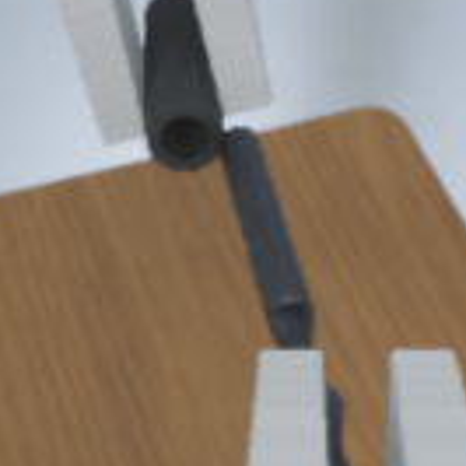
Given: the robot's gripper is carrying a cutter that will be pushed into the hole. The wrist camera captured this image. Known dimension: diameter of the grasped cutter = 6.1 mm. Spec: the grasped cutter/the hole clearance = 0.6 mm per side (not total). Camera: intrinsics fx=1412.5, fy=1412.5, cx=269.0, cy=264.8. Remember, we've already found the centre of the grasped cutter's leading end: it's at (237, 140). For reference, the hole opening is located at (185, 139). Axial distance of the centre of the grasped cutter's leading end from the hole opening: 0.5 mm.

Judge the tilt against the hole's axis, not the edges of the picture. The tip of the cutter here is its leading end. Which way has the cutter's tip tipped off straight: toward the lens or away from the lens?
Toward the lens, by 5°.
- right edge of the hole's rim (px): (211, 136)
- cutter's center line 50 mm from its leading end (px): (312, 387)
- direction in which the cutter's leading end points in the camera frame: [-0.19, -0.64, 0.75]
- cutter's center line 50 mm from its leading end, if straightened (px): (263, 365)
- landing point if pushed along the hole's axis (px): (237, 139)
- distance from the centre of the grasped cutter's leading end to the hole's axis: 7 mm
